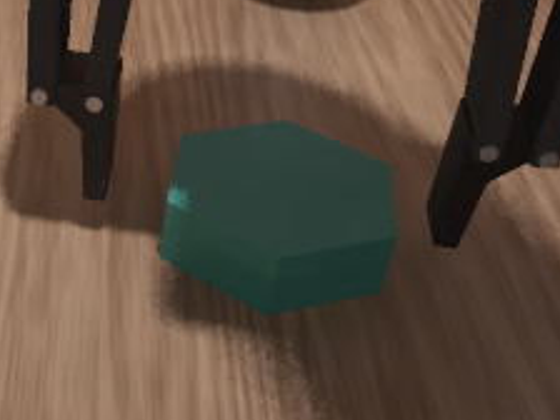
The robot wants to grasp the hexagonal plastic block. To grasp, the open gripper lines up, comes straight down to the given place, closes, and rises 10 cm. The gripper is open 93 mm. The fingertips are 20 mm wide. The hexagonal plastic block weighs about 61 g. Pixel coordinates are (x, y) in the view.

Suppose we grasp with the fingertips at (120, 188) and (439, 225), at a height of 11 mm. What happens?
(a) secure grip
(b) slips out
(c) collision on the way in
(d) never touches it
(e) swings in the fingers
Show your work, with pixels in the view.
Way in: clear.
The fingers overlap it by 9 mm from their tips.
Width at the pads: 63 mm
Once gripped, the pads press on it head-on.
Weight: about 61 g
Center of mass: (277, 210), 1 mm horizontally from the middle of where it's gripped
The pads can hold that.
Answer: a
